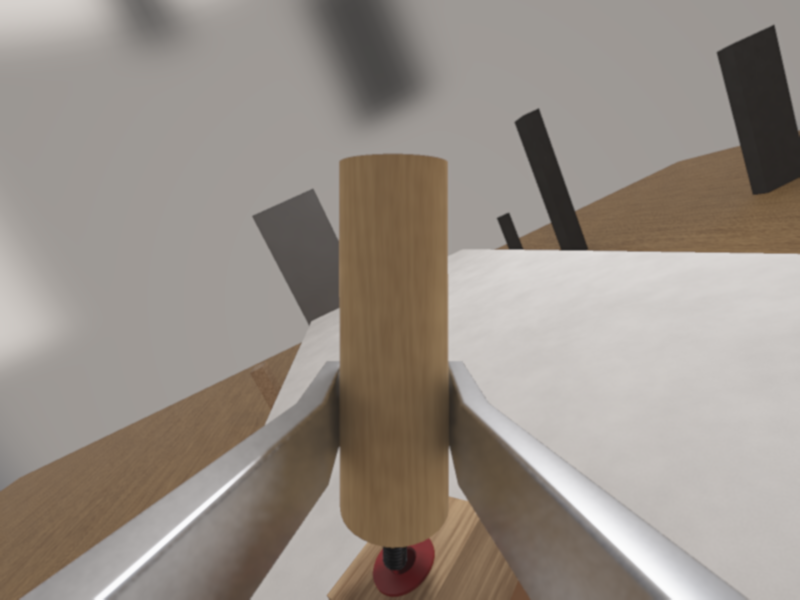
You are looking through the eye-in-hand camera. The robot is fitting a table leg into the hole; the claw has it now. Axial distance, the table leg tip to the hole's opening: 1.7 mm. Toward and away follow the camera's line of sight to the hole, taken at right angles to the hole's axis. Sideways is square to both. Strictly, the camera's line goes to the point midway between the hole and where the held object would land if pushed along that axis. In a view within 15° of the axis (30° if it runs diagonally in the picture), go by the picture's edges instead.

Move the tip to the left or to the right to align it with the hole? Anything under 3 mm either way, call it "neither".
neither
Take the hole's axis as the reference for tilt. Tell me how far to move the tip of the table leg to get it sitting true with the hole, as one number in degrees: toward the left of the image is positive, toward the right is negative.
-22°
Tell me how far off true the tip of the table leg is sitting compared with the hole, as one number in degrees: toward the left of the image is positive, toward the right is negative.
22°
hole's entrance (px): [402, 560]
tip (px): [394, 560]
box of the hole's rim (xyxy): [390, 547, 415, 573]
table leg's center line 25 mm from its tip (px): [394, 492]
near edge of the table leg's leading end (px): [399, 570]
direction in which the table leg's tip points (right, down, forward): [0.00, 0.98, 0.20]
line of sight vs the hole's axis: 49°
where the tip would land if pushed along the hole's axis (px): [396, 564]
